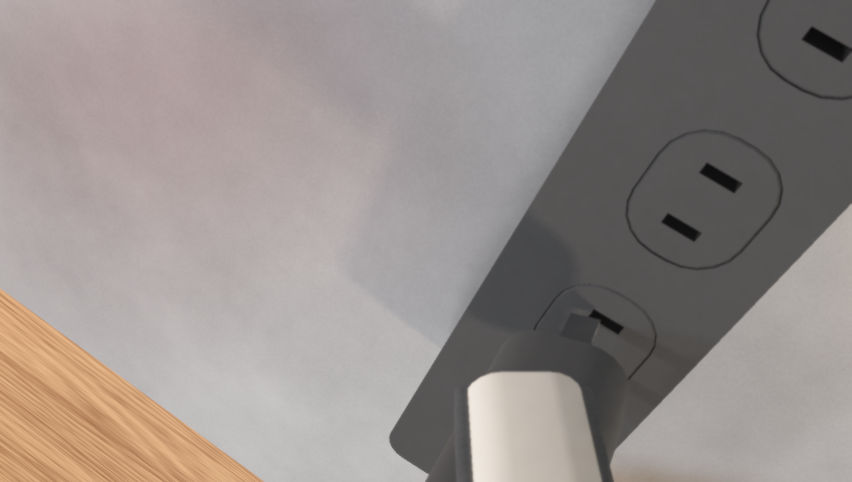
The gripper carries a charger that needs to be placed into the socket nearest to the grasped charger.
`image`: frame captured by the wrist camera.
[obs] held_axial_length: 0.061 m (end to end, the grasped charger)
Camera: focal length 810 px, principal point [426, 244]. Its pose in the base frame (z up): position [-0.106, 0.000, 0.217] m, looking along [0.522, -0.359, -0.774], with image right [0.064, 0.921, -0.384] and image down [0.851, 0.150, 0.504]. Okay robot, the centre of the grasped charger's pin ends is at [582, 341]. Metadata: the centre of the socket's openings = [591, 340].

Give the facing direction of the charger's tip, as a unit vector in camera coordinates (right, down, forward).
[0.40, -0.49, 0.77]
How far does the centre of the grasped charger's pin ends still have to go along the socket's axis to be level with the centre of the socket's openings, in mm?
2.0 mm
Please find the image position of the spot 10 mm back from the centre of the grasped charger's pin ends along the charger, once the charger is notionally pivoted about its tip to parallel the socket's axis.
[570, 370]
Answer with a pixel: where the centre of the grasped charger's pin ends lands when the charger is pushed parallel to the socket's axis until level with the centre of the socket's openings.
[584, 335]
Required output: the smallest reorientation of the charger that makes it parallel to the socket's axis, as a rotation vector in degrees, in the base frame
[-1, 1, 0]
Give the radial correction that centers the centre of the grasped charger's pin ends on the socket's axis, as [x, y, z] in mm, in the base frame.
[0.8, 1.5, 0.0]
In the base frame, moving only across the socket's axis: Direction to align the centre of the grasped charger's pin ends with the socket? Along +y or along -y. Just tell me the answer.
+y
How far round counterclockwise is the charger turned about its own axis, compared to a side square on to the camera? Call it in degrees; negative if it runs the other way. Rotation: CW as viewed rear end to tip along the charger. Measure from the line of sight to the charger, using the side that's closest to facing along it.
+12
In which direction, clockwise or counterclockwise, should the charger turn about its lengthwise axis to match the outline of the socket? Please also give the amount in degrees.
clockwise, 23°
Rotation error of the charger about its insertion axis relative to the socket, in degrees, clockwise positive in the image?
-23
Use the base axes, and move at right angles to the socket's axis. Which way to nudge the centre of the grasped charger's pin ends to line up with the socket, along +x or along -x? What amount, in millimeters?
+x, 0.8 mm
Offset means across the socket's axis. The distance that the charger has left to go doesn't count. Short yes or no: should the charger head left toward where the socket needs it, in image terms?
No
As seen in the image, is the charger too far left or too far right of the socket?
Too far left
